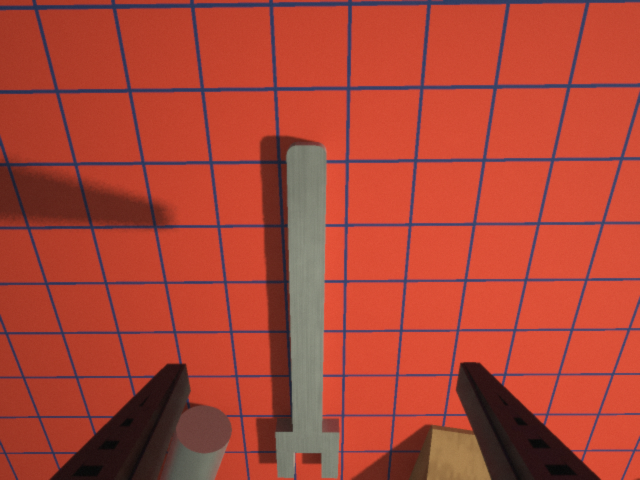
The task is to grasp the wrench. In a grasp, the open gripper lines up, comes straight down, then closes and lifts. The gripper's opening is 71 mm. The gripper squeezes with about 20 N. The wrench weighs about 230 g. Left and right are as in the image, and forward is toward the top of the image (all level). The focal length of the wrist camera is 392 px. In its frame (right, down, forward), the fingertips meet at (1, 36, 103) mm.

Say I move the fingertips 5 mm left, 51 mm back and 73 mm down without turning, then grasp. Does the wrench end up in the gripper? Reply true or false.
true

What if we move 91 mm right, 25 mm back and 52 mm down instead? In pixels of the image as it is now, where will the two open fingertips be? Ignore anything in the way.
(457, 334) and (630, 333)

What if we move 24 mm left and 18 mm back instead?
(110, 427) and (361, 426)

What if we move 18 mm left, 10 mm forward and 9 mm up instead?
(92, 369) and (397, 368)
